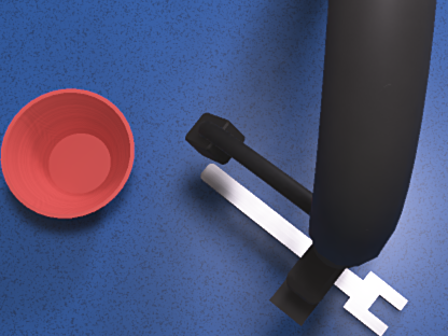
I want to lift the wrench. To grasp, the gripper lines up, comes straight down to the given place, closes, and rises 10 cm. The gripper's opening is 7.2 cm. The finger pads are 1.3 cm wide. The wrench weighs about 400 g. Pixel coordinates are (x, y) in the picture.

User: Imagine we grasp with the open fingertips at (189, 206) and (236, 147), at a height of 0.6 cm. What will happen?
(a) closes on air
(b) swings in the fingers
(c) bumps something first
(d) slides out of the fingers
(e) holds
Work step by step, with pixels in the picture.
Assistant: Way in: clear.
The fingers overlap it by 0.5 cm from their tips.
Width at the pads: 1.8 cm
Once gripped, the pads press on it head-on.
Weight: about 400 g
Center of mass: (306, 250), 11.2 cm horizontally from the middle of where it's gripped
That's more twist than the pads can resist.
Answer: b
